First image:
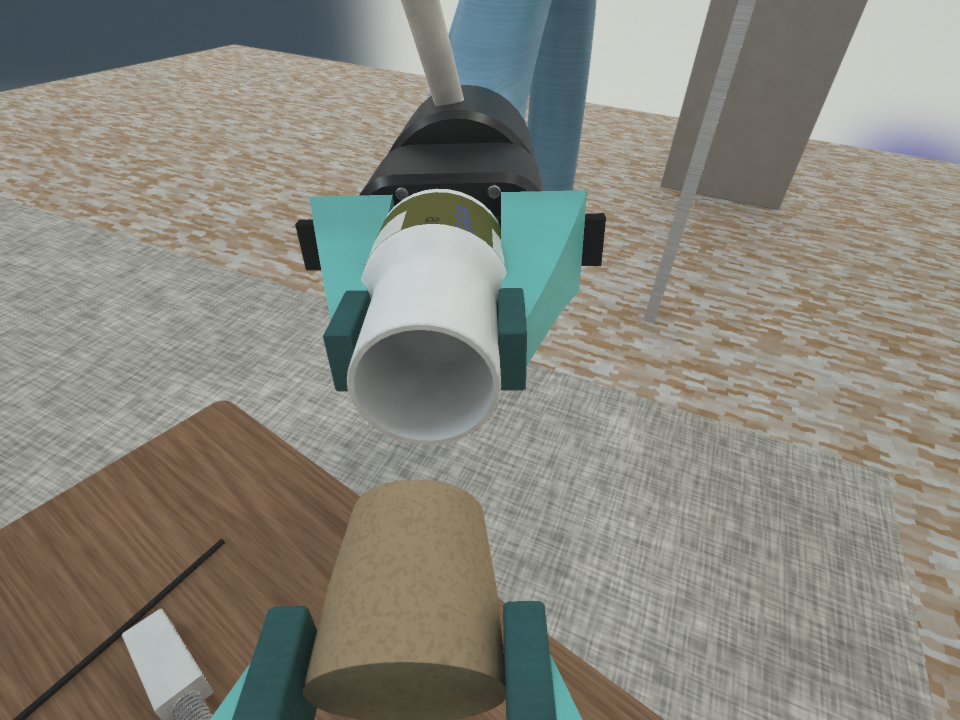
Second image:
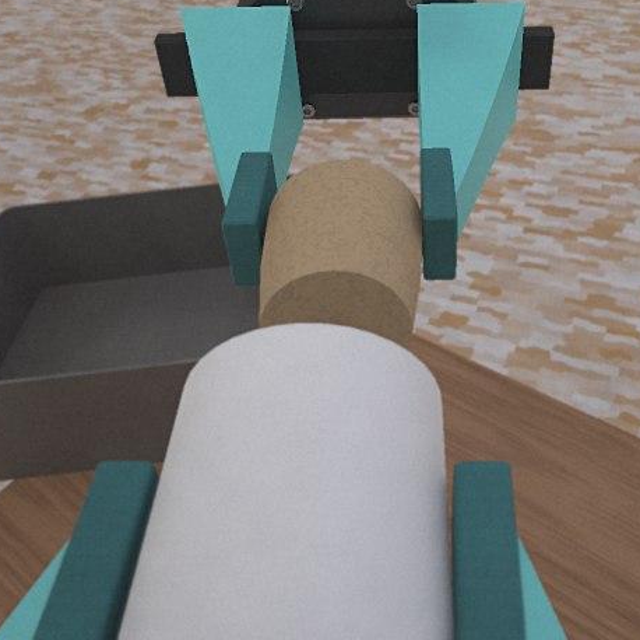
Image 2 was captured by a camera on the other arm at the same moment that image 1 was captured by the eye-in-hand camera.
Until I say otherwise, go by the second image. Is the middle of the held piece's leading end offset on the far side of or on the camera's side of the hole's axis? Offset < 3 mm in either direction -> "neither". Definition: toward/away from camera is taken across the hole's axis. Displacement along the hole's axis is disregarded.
far side
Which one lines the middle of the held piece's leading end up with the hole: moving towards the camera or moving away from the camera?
towards
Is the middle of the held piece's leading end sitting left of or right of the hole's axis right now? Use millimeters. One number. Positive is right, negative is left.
2.5
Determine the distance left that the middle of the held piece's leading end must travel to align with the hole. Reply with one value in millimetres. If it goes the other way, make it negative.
2.5
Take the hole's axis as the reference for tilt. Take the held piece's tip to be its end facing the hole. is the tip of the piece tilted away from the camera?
no
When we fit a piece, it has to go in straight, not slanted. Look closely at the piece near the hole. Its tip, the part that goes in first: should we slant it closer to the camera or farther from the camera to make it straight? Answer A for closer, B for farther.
B
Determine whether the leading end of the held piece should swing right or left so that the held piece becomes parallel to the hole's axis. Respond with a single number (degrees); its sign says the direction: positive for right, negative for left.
0
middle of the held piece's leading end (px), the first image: (418, 516)
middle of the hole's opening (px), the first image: (424, 389)
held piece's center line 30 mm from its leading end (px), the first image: (408, 668)
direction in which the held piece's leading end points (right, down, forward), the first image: [-0.02, -0.69, 0.72]
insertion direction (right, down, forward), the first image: [0.00, -0.57, 0.82]
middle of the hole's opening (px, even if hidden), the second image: (314, 406)
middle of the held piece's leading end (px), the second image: (336, 332)
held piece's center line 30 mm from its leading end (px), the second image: (344, 238)
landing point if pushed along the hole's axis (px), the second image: (326, 462)
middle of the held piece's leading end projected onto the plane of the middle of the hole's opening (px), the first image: (427, 435)
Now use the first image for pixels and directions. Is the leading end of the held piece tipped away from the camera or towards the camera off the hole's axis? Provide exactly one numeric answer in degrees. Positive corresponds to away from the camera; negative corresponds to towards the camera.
-9
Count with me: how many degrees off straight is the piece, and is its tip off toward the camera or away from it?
9 degrees, toward the camera.
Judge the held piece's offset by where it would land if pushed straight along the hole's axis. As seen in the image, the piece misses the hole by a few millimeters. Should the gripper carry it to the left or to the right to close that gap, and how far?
To the left, 2.2 mm
